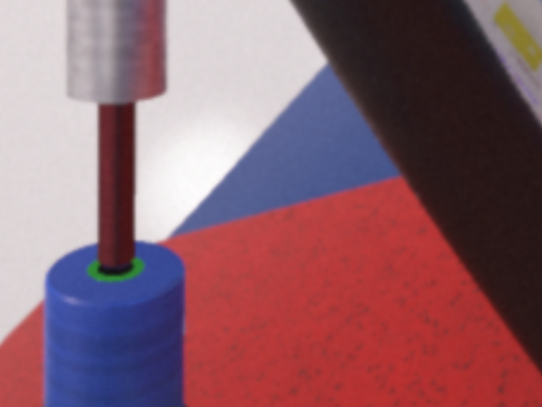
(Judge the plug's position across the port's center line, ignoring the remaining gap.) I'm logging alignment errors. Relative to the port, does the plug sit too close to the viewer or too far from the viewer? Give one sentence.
It sits too close to the viewer.
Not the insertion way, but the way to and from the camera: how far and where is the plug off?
9.1 mm too close to the camera
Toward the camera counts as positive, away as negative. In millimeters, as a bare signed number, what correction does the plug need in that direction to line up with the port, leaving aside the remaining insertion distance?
-9.1
